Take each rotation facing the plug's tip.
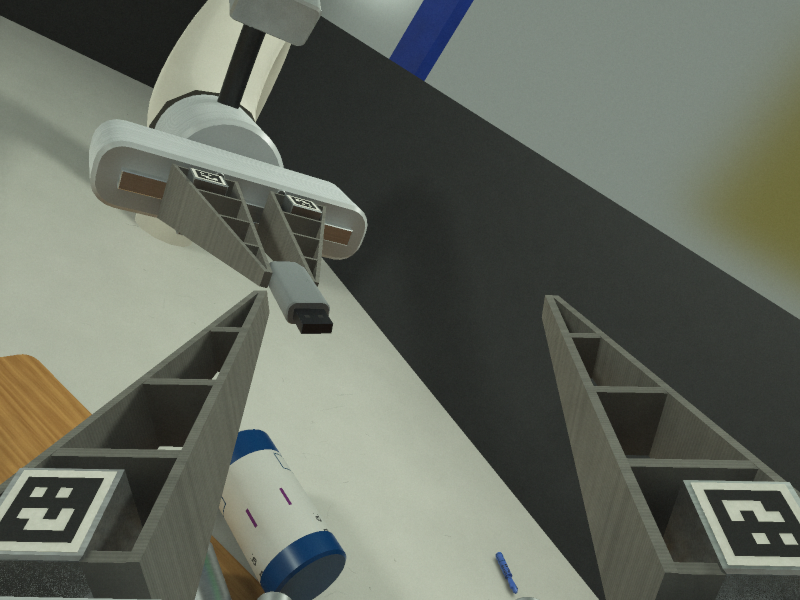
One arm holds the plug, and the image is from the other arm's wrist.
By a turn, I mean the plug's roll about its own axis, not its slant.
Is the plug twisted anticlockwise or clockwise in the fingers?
Anticlockwise
